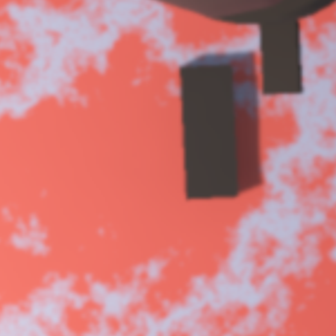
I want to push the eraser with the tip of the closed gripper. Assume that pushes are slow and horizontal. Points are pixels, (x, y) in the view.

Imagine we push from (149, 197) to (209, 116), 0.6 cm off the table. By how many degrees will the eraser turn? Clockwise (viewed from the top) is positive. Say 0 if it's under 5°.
0
